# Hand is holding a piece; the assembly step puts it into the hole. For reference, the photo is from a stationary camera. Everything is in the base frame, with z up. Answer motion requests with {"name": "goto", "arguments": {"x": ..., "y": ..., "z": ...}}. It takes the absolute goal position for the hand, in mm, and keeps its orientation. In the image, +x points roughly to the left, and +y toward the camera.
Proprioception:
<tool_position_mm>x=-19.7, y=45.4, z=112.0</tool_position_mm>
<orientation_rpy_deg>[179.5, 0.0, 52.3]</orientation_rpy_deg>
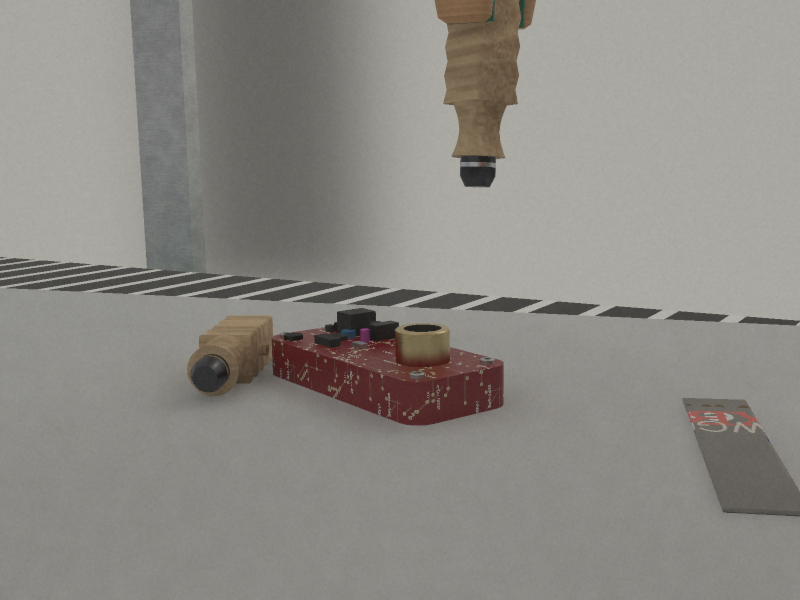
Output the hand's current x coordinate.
-19.7 mm
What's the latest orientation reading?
[179.5, 0.0, 52.3]
